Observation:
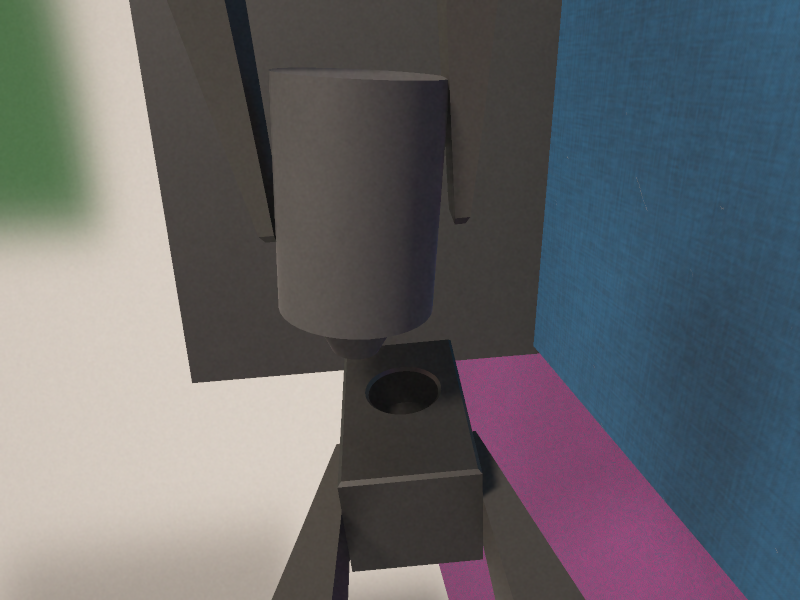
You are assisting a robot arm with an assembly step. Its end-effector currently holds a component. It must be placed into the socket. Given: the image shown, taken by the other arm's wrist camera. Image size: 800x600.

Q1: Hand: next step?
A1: Tilt the component's back end 7 deg left and 4 deg to the near side, pivoting on its tip. Shift the component 8.6 mm right and 3.1 mm to the far side. Then slide it straight in.
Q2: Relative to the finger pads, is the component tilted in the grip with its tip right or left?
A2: left
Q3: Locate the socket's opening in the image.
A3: (403,389)
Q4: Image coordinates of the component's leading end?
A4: (355,347)
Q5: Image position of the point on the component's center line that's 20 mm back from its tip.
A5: (357,250)
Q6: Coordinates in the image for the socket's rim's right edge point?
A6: (437,385)
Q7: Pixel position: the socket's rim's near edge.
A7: (406,411)
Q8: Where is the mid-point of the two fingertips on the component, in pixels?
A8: (365,225)
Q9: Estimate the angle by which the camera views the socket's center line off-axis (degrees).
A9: 52
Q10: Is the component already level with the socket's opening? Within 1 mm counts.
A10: no
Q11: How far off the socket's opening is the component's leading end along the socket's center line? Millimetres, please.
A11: 13.8 mm
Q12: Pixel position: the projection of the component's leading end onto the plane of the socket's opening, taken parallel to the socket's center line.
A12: (363,403)
